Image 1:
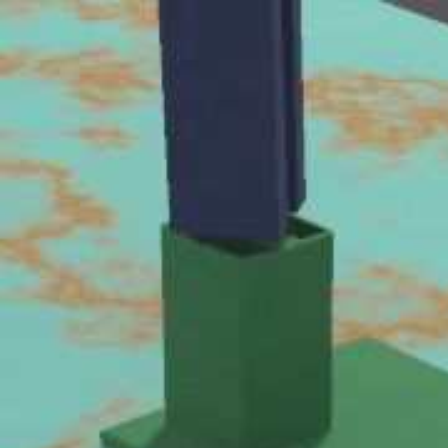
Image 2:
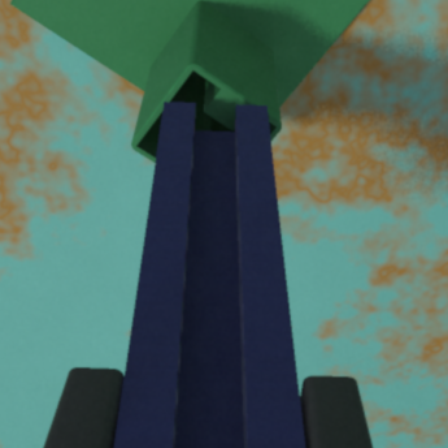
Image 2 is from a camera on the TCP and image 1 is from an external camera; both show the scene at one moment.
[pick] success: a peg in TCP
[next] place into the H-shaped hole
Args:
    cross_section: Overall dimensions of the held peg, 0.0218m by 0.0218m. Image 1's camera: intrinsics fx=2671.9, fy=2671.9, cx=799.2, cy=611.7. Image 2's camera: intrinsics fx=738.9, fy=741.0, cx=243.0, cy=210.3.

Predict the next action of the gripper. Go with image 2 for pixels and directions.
Roll the peg 34 degrees clockwise, as seen from its rear end. Shift the peg 1.9 mm left and 1.1 mm closer to the camera. Then guide it straight in.
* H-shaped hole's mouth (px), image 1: [247, 227]
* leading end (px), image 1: [239, 218]
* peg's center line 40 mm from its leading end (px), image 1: [231, 23]
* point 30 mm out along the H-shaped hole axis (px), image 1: [246, 83]
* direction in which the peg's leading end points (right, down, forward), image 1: [-0.07, 0.86, 0.50]
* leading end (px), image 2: [214, 146]
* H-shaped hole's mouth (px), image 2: [206, 136]
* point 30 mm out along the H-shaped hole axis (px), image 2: [200, 209]
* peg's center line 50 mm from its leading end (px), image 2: [211, 296]
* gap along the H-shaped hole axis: 2.5 mm
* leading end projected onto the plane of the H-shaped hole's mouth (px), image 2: [214, 141]
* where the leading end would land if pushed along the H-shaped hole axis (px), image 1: [239, 230]
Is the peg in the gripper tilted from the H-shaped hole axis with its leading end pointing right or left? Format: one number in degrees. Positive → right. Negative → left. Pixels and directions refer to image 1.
2
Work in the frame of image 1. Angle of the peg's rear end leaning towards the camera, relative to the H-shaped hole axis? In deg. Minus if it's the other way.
1
